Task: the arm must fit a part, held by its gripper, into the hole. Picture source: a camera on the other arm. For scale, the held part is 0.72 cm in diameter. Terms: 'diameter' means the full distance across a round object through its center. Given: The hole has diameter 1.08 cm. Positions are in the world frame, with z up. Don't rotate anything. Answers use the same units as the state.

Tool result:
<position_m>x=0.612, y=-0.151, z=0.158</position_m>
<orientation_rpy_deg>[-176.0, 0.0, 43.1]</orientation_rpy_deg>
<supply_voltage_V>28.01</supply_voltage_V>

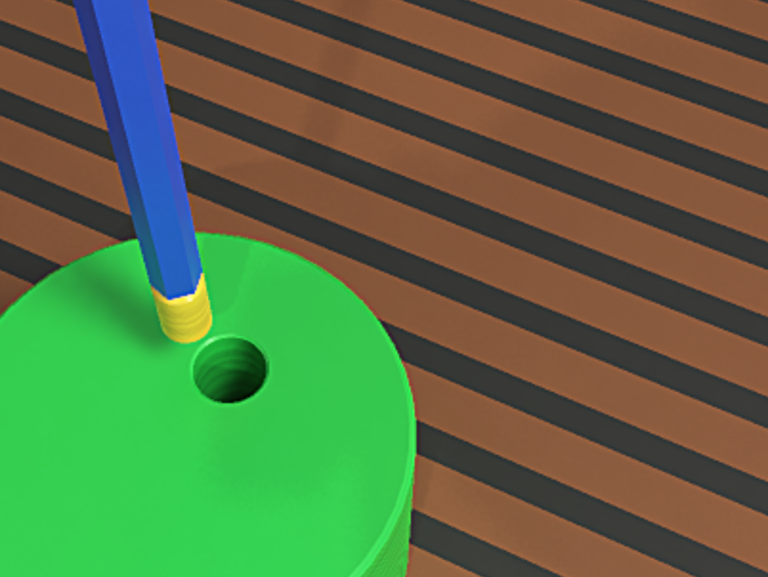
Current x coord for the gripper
0.612
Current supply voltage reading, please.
28.01 V
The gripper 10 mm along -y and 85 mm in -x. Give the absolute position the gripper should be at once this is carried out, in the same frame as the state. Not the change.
x=0.527, y=-0.161, z=0.158
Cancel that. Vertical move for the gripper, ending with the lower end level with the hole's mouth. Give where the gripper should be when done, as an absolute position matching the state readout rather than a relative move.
x=0.612, y=-0.151, z=0.149
